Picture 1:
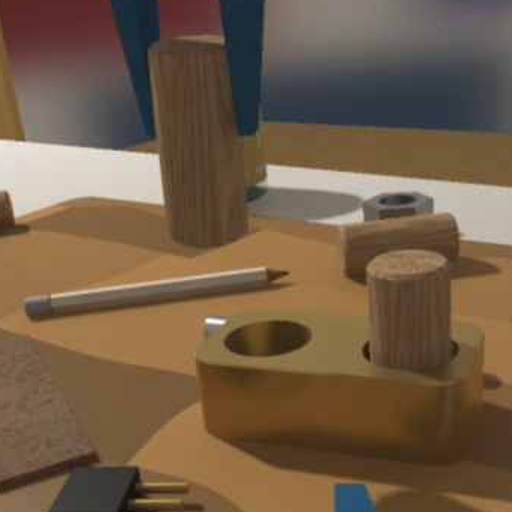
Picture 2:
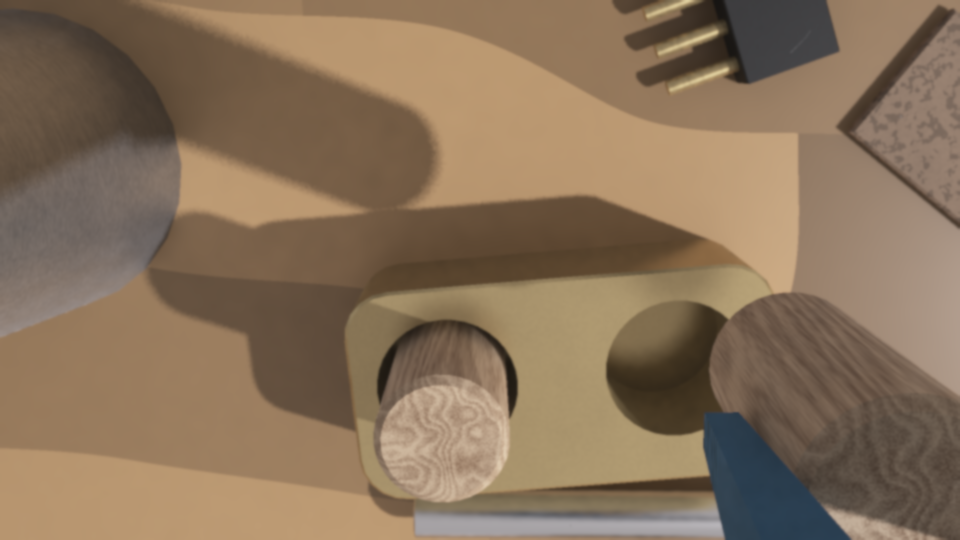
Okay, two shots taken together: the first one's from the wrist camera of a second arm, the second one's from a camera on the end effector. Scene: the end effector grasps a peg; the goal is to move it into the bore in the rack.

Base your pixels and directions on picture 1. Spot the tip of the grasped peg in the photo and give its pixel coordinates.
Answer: (208, 234)
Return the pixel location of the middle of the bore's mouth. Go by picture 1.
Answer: (267, 337)
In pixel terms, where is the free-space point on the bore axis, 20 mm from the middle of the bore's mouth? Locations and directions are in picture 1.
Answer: (261, 279)
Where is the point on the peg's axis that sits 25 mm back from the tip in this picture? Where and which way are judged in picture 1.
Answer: (201, 150)
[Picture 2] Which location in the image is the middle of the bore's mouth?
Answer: (676, 369)
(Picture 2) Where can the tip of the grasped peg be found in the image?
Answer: (785, 364)
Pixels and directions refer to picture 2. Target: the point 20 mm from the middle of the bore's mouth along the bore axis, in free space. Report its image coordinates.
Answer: (699, 405)
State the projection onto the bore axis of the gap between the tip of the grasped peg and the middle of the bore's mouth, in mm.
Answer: 38.4
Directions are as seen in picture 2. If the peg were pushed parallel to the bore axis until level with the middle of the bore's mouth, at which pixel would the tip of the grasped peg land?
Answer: (723, 302)
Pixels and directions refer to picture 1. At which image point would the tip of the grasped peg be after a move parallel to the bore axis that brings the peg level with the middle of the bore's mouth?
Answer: (223, 352)
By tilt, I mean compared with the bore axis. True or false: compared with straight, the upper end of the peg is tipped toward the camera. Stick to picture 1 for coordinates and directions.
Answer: True
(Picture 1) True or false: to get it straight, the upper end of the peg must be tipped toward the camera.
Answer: False
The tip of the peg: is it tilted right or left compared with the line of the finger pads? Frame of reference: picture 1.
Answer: Left
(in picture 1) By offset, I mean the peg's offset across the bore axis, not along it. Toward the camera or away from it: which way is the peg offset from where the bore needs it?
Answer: Toward
